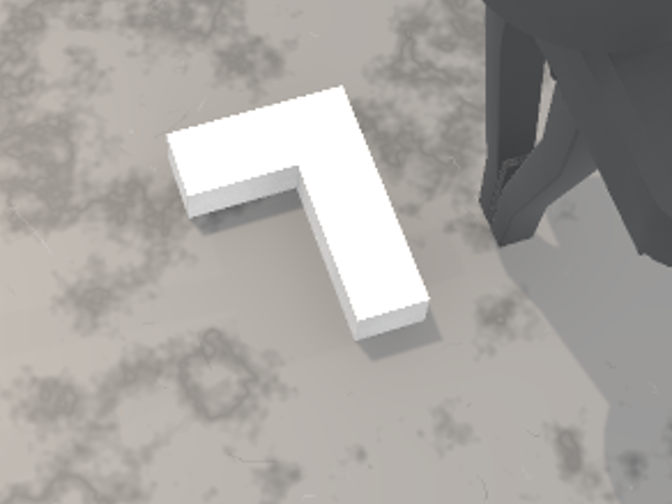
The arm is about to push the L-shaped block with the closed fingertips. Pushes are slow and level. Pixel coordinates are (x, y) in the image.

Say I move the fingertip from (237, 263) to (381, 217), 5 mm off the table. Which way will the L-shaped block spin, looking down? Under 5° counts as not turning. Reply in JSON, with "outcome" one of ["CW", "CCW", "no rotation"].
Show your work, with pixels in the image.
In the image, it goes mostly right.
The center of mass is at (311, 194).
The push's line passes below the center of mass.
Pushing right, below the center of mass, turns it counterclockwise.
Answer: {"outcome": "CCW"}
